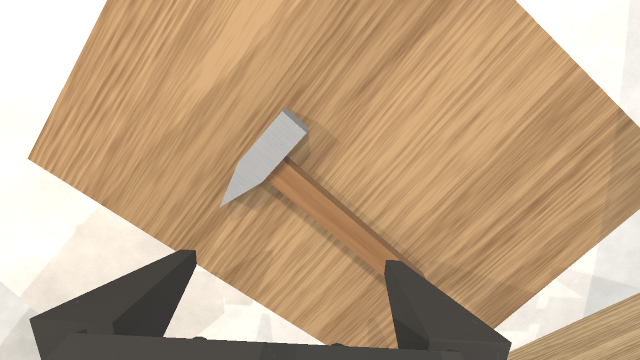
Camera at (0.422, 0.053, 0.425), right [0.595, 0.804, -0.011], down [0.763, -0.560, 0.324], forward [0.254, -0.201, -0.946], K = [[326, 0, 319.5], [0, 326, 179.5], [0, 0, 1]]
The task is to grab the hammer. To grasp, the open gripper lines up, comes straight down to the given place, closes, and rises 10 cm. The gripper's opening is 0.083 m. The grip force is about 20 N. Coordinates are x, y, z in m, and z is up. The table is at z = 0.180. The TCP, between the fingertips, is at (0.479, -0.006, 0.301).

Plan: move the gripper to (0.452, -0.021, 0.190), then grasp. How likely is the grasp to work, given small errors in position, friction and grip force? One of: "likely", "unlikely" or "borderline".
borderline

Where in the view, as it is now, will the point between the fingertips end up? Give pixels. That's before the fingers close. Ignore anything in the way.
(266, 163)
